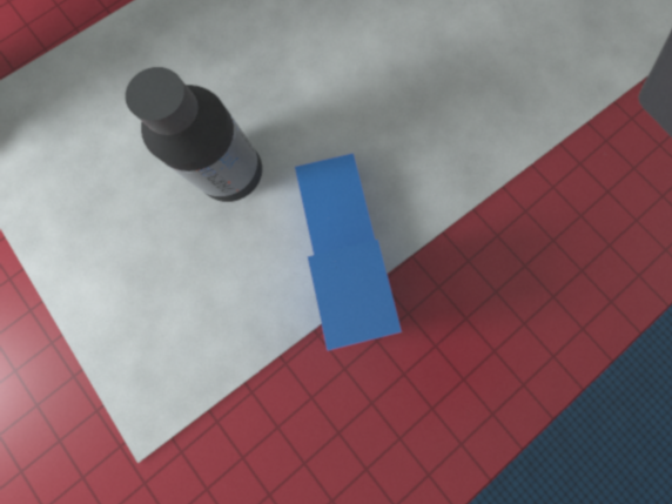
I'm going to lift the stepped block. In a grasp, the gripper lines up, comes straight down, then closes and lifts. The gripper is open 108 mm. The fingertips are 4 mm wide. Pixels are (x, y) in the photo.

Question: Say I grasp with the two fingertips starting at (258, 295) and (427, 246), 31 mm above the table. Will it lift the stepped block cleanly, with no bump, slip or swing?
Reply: Yes
